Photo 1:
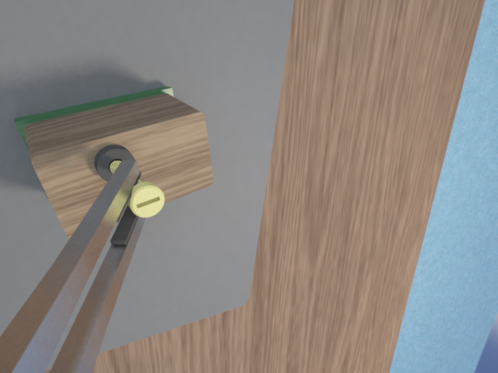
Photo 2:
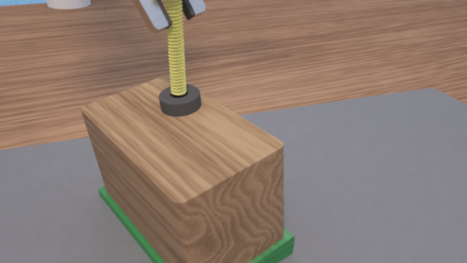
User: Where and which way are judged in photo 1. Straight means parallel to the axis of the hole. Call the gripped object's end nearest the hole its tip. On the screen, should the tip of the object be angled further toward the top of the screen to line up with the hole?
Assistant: Yes
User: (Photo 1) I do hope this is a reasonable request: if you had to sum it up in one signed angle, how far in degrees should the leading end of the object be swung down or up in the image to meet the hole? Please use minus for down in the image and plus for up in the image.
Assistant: +6°
